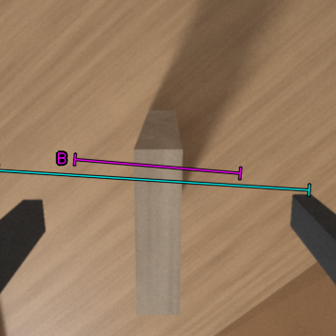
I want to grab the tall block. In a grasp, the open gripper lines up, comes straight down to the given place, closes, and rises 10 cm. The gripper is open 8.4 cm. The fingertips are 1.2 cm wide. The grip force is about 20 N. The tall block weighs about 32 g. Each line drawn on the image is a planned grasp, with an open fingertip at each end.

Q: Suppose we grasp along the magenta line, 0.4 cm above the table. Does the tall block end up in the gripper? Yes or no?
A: Yes
